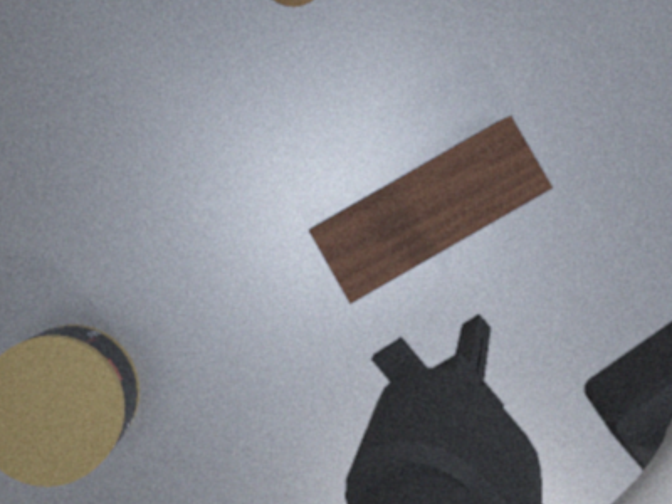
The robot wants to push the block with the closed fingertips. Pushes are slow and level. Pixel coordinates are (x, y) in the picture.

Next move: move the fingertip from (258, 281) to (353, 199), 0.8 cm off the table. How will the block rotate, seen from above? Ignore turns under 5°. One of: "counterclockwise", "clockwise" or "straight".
clockwise
